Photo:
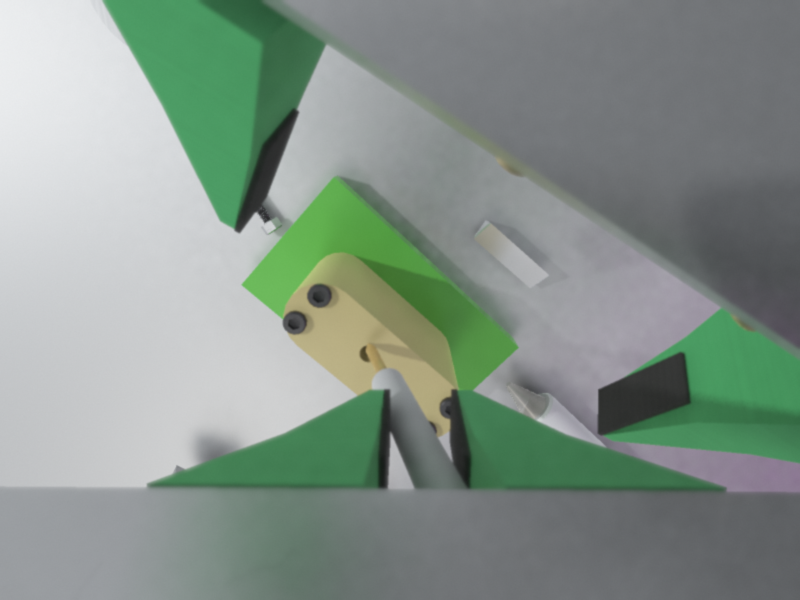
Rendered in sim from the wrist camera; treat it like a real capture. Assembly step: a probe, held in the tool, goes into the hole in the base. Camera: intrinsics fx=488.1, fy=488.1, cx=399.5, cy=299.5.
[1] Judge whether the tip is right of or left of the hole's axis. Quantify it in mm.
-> Left, 0.6 mm

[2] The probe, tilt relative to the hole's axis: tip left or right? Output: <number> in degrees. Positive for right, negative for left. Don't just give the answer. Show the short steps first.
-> Tip at [368, 343]
50 mm back along its center line: [418, 444]
If it were straight, that would be at [347, 446]
The difference has a component of 69.7 px right
At about 5.48 px/mm, that's 69.7 / 5.48 = 12.7 mm
Its tail end leans asin(12.7 / 50) = 15° that way, so its tip points left
So: -15

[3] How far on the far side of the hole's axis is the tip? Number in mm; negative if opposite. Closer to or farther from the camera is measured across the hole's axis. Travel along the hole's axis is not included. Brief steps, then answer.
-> Tip at [368, 343], hole at [368, 353]
Gap along the axis ≈ 0.2 mm
Pushed straight in, it lands at [368, 343]
Its miss has a component of 10.1 px closer to the camera
Scale that way ≈ 3.32 px/mm
Offset = 10.1 / 3.32 = 3.0 mm
So: -3.0

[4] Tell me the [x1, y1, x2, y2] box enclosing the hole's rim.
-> [359, 345, 377, 362]

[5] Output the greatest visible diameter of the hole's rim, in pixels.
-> 18 px

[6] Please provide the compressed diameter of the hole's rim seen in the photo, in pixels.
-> 17 px

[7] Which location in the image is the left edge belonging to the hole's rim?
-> [359, 352]

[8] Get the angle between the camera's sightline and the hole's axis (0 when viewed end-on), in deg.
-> 23°

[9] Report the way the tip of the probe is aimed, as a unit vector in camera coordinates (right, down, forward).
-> [-0.25, -0.29, 0.93]

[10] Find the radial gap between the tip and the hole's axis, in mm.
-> 3.1 mm
